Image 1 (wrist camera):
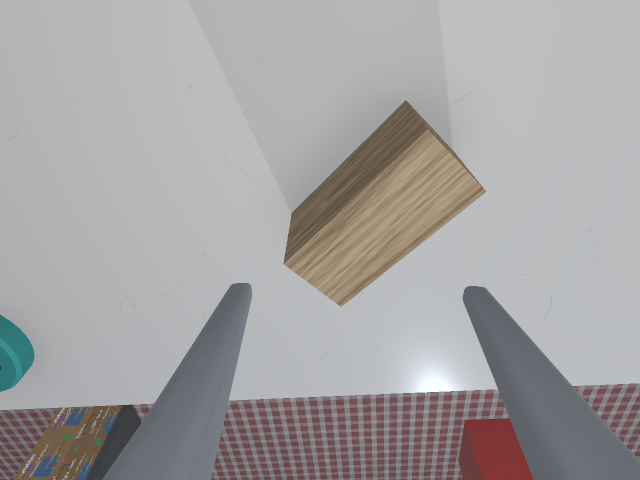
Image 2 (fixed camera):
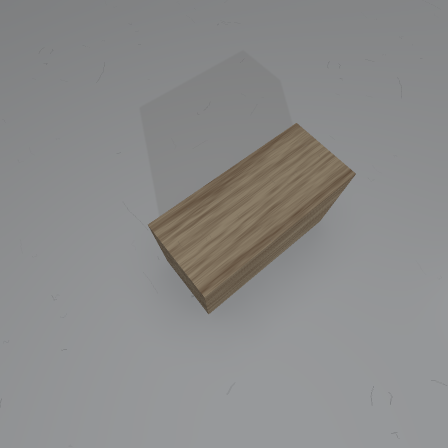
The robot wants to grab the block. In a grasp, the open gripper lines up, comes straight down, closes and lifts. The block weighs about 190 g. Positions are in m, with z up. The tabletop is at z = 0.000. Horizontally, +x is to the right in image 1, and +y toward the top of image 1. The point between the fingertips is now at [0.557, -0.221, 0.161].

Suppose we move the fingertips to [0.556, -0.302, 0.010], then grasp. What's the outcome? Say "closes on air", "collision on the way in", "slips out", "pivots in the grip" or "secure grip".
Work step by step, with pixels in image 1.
Open fingertips: [292, 249] and [379, 250]
Their height above the table: 0.010 m
Way in: clear.
The fingers overlap it by 0.054 m from their tips.
They meet a corner or a slope.
That's too steep for friction to hold.
Answer: slips out
